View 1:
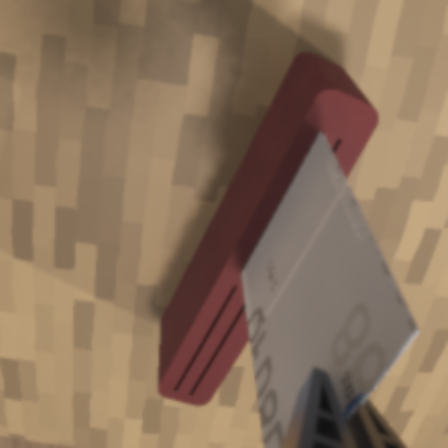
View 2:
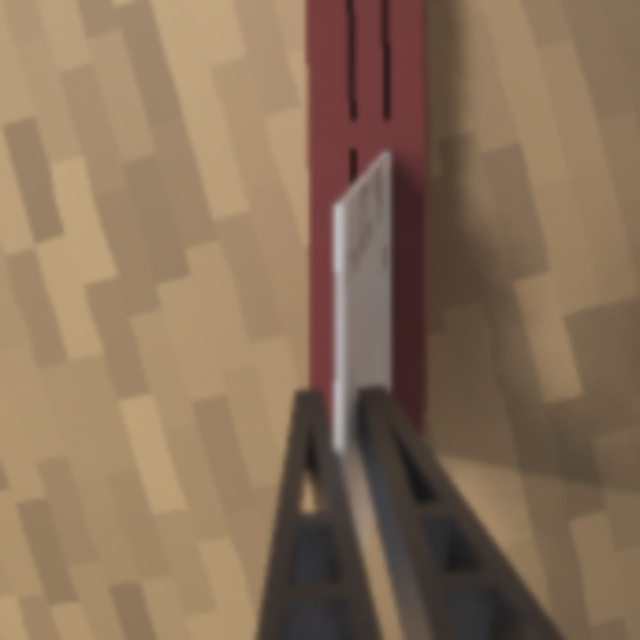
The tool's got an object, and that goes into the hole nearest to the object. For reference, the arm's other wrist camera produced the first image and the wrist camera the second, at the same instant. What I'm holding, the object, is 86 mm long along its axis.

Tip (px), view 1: [280, 207]
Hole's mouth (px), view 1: [280, 207]
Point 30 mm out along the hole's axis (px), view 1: [295, 264]
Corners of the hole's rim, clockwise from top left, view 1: [318, 133], [322, 135], [245, 273], [241, 272]
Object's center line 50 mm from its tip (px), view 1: [307, 313]
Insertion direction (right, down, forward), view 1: [-0.09, -0.38, 0.92]
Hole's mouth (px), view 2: [388, 298]
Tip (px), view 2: [388, 299]
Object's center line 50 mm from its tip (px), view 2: [366, 371]
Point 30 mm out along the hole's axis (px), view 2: [376, 336]
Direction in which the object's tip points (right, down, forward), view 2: [0.23, -0.08, 0.97]
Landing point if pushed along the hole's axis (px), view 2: [388, 299]
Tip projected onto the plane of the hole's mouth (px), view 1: [280, 206]
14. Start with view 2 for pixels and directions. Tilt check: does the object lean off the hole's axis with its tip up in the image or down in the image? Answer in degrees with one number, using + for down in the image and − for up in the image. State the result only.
0
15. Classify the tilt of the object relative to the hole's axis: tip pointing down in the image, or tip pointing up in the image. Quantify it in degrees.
0 degrees
